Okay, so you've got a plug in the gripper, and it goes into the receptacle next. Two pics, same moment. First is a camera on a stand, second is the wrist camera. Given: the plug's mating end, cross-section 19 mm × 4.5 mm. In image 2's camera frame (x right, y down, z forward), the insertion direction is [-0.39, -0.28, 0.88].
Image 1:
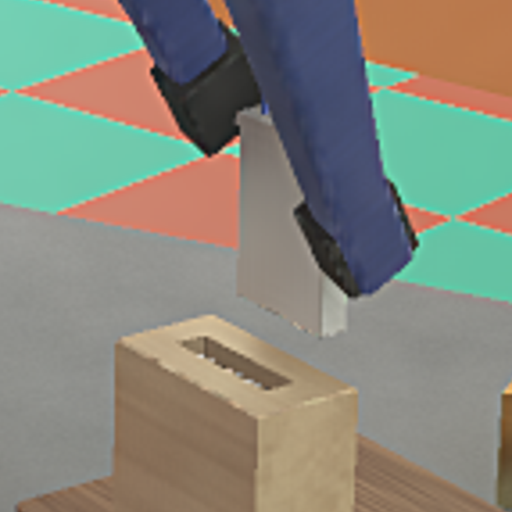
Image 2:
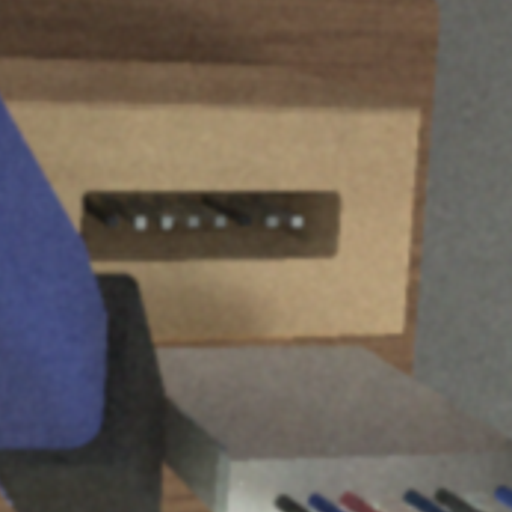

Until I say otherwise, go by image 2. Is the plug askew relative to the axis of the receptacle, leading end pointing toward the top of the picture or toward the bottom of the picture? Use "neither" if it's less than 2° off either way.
neither
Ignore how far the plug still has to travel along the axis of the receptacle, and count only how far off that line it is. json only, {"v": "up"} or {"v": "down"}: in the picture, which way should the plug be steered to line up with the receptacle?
{"v": "up"}
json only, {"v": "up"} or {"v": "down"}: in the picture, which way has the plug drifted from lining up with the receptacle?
{"v": "down"}
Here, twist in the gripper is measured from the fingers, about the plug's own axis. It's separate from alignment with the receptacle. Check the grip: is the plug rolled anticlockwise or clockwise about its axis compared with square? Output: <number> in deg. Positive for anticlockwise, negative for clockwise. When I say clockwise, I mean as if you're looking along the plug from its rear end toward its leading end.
-6
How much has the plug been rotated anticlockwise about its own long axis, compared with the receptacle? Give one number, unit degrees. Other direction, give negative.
-2
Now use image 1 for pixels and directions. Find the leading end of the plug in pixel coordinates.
(289, 312)
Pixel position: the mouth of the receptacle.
(234, 362)
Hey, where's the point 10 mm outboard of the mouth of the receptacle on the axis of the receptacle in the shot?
(236, 294)
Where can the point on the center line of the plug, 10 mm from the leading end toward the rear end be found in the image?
(292, 244)
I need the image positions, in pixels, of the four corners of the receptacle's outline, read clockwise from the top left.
(175, 342), (204, 335), (295, 382), (265, 391)
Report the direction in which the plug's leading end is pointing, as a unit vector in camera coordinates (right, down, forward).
[0.01, 0.95, 0.30]
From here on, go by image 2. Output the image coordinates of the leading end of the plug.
(238, 377)
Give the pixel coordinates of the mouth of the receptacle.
(214, 225)
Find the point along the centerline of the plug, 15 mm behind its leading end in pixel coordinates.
(317, 438)
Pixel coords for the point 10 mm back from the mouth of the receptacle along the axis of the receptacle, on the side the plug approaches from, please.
(262, 253)
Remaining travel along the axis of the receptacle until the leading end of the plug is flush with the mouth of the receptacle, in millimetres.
5 mm
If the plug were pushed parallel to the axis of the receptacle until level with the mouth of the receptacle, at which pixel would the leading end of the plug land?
(216, 360)
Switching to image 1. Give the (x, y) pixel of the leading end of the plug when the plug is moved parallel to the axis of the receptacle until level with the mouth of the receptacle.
(288, 345)
